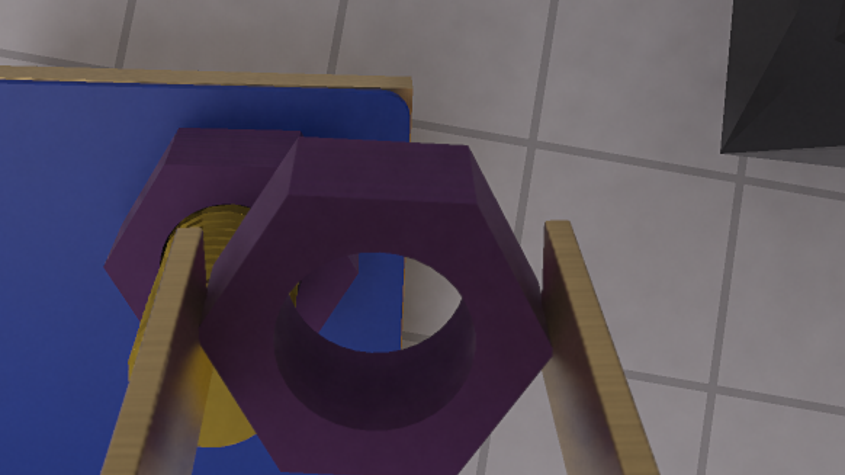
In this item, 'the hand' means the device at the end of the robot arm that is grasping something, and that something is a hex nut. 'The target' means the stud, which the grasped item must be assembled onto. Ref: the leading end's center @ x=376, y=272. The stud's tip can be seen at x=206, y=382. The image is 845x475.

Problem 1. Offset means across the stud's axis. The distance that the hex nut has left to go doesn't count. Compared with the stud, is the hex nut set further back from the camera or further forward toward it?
Further forward
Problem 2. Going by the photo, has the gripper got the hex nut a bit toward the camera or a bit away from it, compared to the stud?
A bit toward the camera, 24 mm.
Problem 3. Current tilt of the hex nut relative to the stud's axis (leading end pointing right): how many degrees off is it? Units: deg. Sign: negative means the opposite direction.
+1
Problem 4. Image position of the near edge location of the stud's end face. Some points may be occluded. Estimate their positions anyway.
x=212, y=316
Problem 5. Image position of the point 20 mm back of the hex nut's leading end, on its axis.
x=374, y=342
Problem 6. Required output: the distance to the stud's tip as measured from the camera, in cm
20.2 cm
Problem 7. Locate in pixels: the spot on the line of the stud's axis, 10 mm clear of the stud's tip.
x=198, y=416
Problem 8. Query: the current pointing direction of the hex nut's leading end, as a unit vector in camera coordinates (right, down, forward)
[0.02, -0.40, 0.92]
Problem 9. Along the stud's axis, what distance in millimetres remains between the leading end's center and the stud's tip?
7 mm
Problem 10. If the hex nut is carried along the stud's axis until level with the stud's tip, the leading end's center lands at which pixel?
x=375, y=252
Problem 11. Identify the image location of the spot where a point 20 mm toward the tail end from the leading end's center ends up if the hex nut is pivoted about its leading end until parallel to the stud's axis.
x=377, y=339
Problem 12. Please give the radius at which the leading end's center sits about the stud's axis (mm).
32 mm
